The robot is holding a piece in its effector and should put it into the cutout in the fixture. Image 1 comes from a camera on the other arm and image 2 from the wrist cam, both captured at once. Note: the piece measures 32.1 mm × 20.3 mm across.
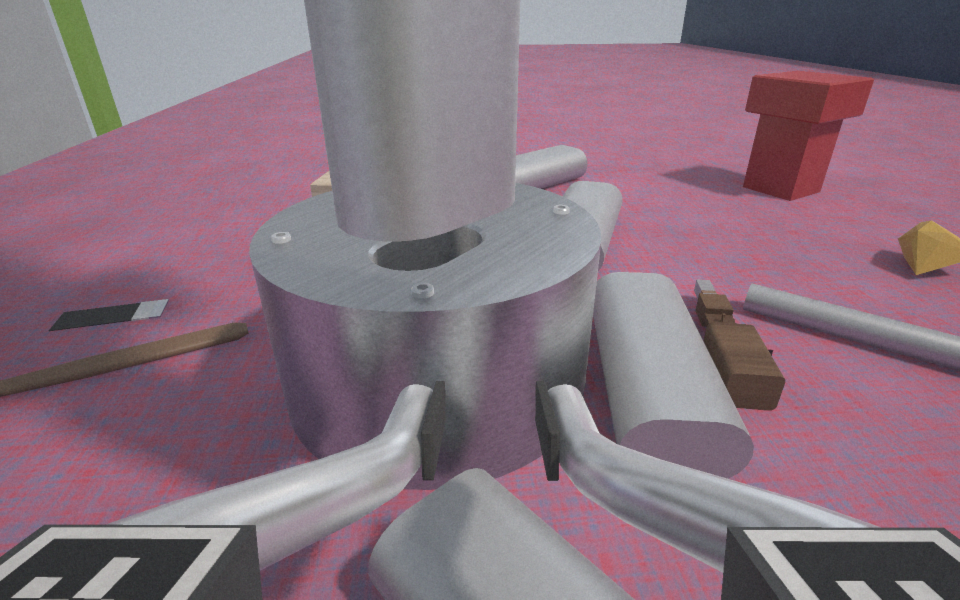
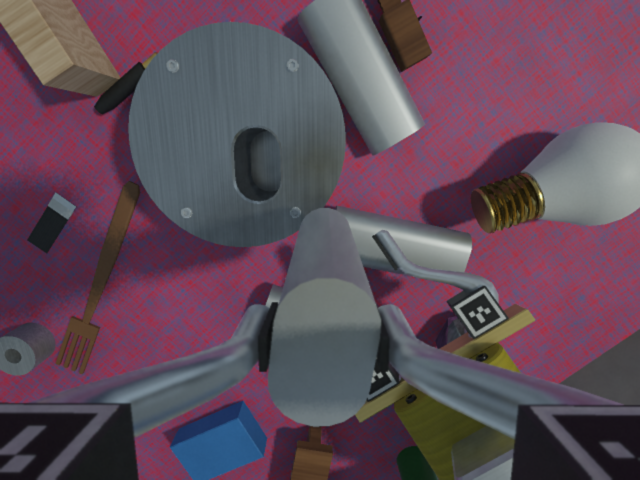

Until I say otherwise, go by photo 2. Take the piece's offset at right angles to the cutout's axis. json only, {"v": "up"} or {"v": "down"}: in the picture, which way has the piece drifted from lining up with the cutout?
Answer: {"v": "down"}

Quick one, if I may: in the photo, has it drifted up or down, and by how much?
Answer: Down, 30.8 mm

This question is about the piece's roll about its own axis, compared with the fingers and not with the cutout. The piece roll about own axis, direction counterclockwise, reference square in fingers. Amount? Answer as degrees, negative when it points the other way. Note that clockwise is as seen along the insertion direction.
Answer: -8

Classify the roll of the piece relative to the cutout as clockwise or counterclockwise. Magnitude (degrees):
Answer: Clockwise, 8 degrees

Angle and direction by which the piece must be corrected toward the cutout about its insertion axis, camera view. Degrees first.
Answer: 8° counterclockwise
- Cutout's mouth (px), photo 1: (429, 243)
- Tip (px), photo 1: (430, 206)
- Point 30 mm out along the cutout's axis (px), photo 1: (422, 124)
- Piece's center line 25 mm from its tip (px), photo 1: (421, 40)
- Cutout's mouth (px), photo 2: (257, 165)
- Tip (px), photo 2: (322, 247)
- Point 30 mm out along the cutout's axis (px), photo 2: (242, 169)
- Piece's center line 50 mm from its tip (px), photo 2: (323, 298)
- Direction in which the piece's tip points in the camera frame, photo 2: [0.01, -0.25, 0.97]
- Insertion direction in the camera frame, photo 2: [0.01, -0.25, 0.97]
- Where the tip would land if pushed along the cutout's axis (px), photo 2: (322, 233)
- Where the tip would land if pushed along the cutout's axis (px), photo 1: (437, 332)

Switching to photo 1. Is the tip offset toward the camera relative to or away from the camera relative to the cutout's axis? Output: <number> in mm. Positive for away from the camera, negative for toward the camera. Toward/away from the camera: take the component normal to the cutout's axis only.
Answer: -42.5
